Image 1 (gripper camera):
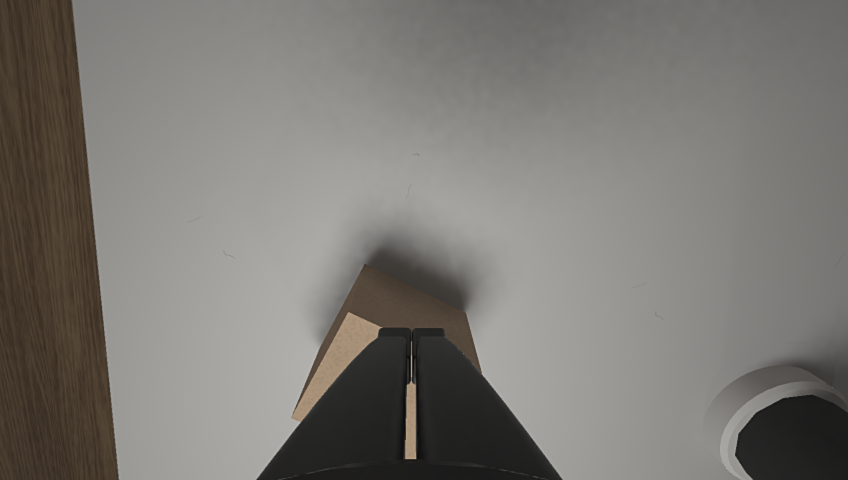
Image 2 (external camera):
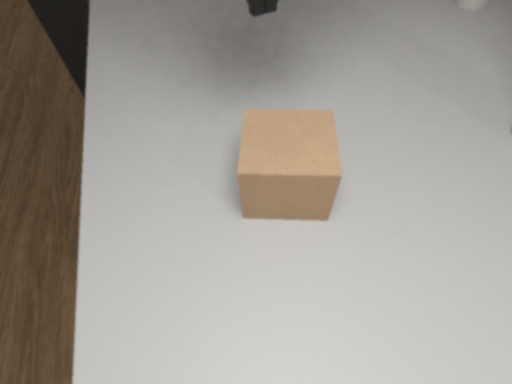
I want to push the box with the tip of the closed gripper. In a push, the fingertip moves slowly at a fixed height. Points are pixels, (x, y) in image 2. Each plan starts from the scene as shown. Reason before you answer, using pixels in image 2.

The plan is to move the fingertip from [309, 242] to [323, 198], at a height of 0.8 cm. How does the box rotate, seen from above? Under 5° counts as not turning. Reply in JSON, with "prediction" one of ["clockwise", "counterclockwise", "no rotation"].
Center of mass: [286, 166]
Looking along the push, its line passes 3.6 cm right of the center of mass.
Pushing on the right turns it counterclockwise.
Answer: {"prediction": "counterclockwise"}

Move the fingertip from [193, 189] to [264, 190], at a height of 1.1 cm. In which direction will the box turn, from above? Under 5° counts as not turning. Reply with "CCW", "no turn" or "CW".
Center of mass: [286, 166]
Looking along the push, its line passes 1.2 cm right of the center of mass.
Pushing on the right turns it counterclockwise.
Answer: CCW

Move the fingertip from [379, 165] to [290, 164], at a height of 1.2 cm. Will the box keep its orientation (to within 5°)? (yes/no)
Center of mass: [286, 166]
Looking along the push, its line passes 1.9 cm right of the center of mass.
Pushing on the right turns it counterclockwise.
Answer: no

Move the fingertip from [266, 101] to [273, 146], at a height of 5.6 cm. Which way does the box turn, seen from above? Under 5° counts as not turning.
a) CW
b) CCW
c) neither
Center of mass: [286, 166]
Looking along the push, its line passes 1.1 cm right of the center of mass.
Pushing on the right turns it counterclockwise.
Answer: b

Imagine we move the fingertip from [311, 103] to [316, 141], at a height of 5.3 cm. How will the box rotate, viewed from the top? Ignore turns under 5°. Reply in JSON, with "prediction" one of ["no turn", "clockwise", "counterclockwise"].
Center of mass: [286, 166]
Looking along the push, its line passes 2.3 cm left of the center of mass.
Pushing on the left turns it clockwise.
Answer: {"prediction": "clockwise"}

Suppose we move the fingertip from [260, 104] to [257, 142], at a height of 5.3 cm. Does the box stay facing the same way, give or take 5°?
Center of mass: [286, 166]
Looking along the push, its line passes 2.4 cm right of the center of mass.
Pushing on the right turns it counterclockwise.
Answer: No.

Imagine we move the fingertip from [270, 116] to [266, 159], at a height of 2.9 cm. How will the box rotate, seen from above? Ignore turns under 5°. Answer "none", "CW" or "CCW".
Center of mass: [286, 166]
Looking along the push, its line passes 1.8 cm right of the center of mass.
Pushing on the right turns it counterclockwise.
Answer: CCW
